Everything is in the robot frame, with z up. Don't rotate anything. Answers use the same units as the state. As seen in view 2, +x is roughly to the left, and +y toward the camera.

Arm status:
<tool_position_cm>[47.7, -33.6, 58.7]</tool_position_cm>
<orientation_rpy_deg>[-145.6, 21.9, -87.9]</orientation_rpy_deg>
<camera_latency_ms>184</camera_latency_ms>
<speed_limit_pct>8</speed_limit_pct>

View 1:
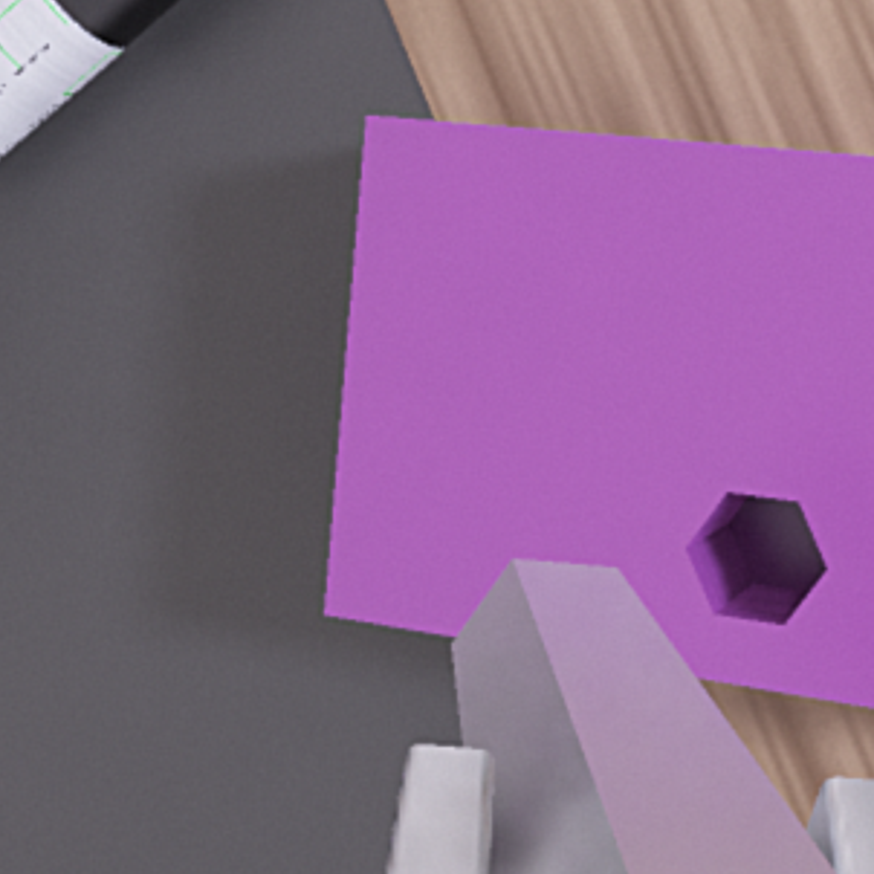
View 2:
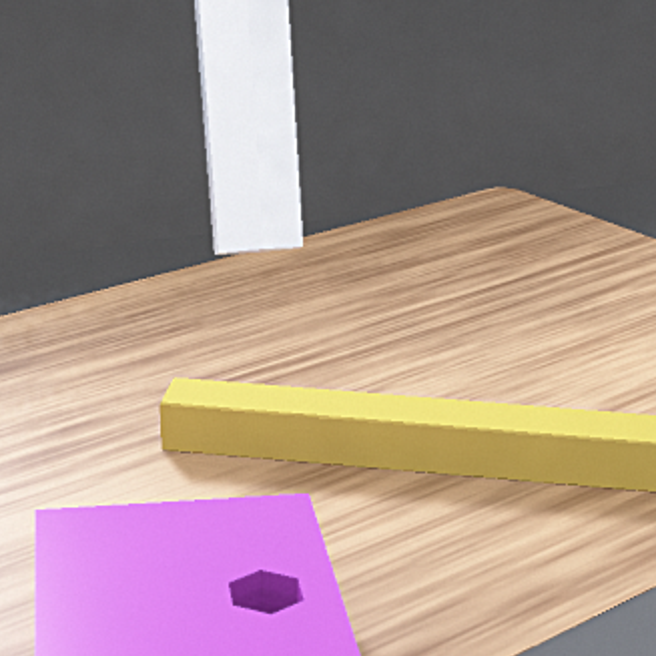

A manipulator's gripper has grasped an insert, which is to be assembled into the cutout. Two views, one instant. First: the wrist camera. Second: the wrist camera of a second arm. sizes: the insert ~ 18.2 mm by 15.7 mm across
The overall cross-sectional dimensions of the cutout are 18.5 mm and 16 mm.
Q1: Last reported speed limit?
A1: 8%

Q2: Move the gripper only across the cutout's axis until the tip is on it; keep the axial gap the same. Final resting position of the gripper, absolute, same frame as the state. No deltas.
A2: [47.5, -33.9, 58.7]
